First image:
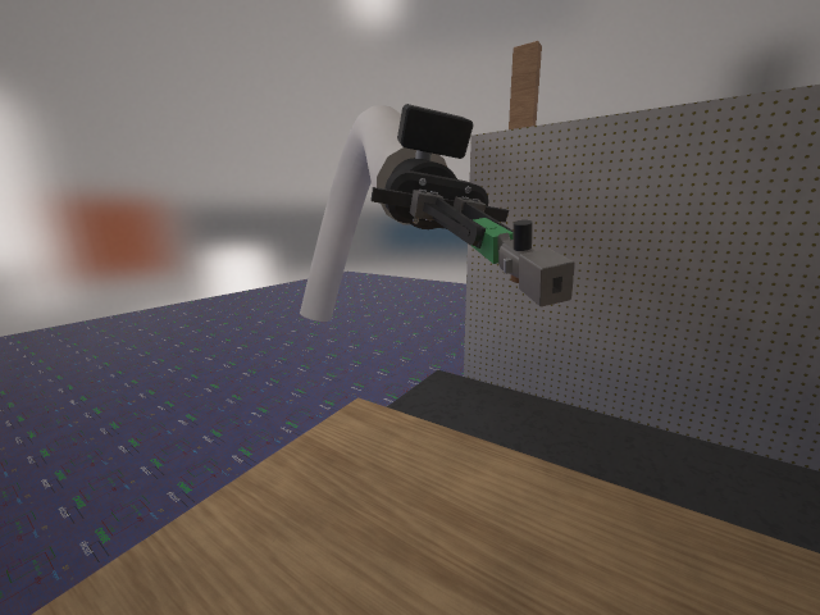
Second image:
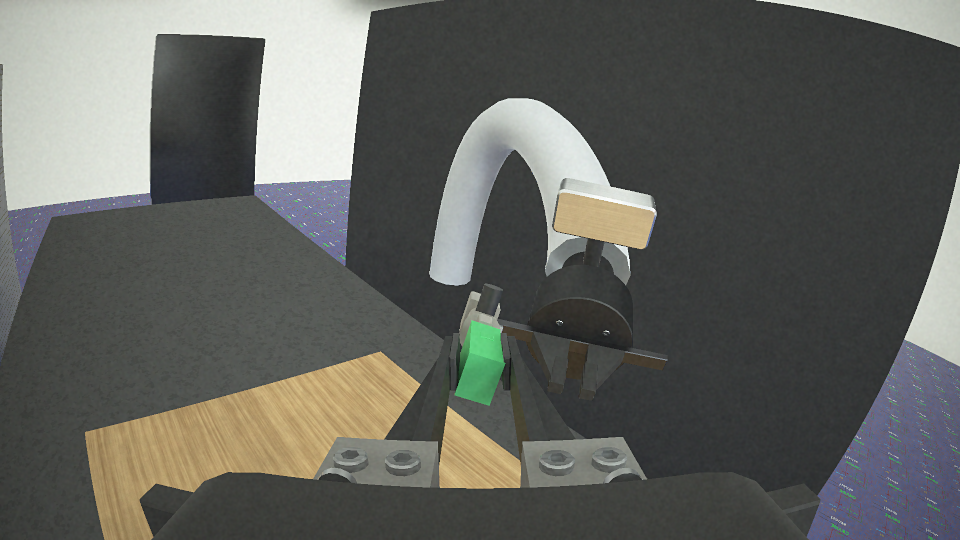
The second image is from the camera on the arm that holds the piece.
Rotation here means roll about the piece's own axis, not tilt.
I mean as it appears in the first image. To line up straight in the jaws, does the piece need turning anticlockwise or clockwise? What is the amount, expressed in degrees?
clockwise, 18.5 deg
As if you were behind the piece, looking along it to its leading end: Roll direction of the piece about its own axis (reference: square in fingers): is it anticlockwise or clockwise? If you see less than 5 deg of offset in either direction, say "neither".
clockwise
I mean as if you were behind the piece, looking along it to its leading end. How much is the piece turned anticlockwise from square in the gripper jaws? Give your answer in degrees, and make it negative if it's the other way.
-18.5
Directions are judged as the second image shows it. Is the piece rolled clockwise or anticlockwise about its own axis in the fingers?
clockwise
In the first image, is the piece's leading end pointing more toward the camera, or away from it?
toward
